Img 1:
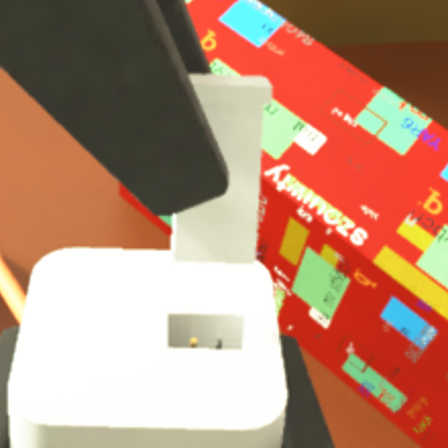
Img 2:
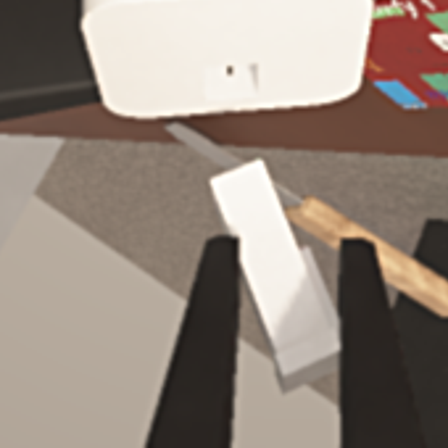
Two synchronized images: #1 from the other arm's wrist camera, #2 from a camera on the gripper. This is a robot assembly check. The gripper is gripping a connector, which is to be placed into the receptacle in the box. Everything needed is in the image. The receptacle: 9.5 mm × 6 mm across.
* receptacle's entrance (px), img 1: (207, 331)
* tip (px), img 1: (212, 255)
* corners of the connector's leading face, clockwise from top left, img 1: (172, 245), (249, 248), (254, 266), (173, 263)
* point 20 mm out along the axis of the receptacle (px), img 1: (217, 188)
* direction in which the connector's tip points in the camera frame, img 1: [-0.05, 0.99, 0.11]
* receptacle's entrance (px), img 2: (230, 82)
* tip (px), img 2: (236, 181)
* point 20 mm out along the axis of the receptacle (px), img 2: (241, 270)
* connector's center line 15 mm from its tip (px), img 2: (291, 321)
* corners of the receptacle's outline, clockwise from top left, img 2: (201, 67), (257, 63), (258, 96), (205, 101)
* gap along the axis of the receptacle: 11.0 mm
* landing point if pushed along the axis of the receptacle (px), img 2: (230, 82)
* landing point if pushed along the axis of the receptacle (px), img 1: (207, 331)

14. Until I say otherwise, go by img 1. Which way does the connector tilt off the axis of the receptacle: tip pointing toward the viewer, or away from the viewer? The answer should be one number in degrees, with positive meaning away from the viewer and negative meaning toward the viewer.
-18

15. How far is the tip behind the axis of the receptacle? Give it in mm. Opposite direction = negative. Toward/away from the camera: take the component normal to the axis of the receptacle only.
0.0

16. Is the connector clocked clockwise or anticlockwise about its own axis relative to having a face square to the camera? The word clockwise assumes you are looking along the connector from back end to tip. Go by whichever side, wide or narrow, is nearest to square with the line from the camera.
anticlockwise

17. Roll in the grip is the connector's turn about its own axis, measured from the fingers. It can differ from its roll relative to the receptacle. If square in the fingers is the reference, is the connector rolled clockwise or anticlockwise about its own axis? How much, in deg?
0°

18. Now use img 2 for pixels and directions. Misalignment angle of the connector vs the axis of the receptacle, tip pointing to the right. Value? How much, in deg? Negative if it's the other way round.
-18

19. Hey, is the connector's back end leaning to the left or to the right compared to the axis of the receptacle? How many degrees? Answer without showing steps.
18° right
